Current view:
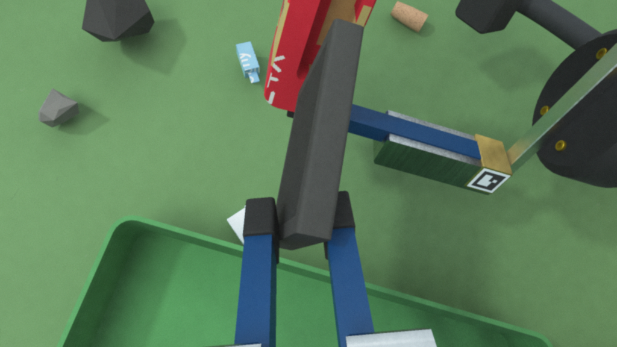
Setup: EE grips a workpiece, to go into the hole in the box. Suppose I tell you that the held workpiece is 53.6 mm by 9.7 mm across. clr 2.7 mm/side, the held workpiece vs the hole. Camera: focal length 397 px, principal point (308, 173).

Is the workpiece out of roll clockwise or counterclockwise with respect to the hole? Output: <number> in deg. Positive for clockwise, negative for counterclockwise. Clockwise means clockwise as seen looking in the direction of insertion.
-1
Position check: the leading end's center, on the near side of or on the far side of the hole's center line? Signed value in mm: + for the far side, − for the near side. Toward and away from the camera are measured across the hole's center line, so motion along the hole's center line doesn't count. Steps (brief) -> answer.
Leading end at (325, 65), hole at (335, 21)
Gap along the axis ≈ 13.6 mm
Pushed straight in, it lands at (325, 44)
Its miss has a component of 23.2 px to the far side
Scale that way ≈ 2.43 px/mm
Offset = 23.2 / 2.43 = 9.5 mm
Answer: 9.5
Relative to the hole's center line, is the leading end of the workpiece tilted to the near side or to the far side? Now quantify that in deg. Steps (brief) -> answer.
If it were straight, the workpiece would be seen about 35° from end-on
It's seen about 59° from end-on
Its back end leans 59 - 35 = 24° to the far side, so its leading end points to the near side
Answer: 24° to the near side
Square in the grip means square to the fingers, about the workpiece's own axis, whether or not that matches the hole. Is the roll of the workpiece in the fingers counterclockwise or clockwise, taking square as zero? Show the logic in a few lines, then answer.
Across its leading end, its midline runs from (313, 62) to (338, 69)
Square in the fingers, that would run from (312, 64) to (339, 67)
So it's rolled about 15° clockwise
Answer: clockwise
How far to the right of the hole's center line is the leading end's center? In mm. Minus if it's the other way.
-3.7
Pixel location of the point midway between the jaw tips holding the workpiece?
(298, 211)
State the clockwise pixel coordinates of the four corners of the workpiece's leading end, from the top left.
(334, 17), (365, 26), (319, 99), (297, 93)
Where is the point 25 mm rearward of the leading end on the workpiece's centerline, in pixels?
(314, 129)
